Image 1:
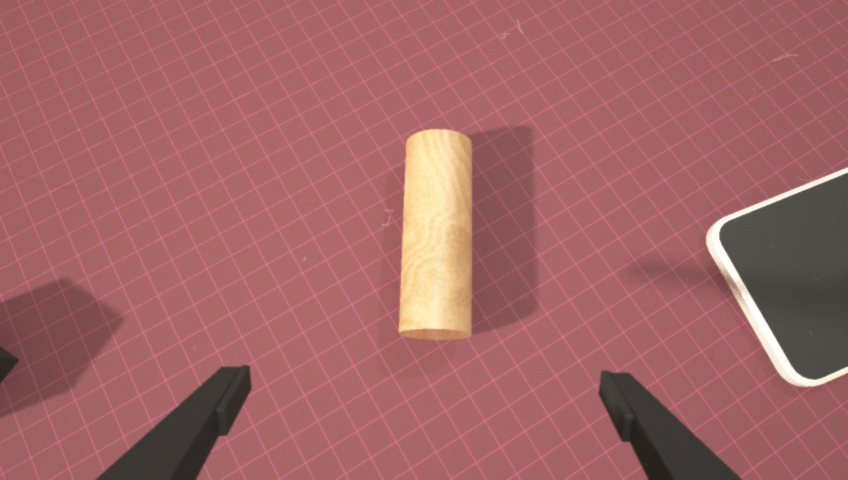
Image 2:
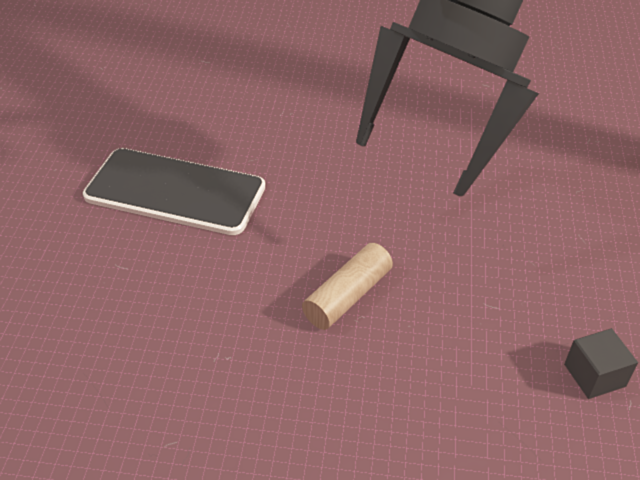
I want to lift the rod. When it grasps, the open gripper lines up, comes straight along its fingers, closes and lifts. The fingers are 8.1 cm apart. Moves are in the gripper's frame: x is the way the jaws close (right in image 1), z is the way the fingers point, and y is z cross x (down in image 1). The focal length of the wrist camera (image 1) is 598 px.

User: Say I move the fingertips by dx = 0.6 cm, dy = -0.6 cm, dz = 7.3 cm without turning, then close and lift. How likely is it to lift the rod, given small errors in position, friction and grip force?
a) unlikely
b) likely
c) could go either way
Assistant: a

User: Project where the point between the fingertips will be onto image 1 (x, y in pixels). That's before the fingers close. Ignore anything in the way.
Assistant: (444, 255)

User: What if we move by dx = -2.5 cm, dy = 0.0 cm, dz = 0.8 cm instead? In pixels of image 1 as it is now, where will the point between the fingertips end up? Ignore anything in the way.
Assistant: (325, 360)
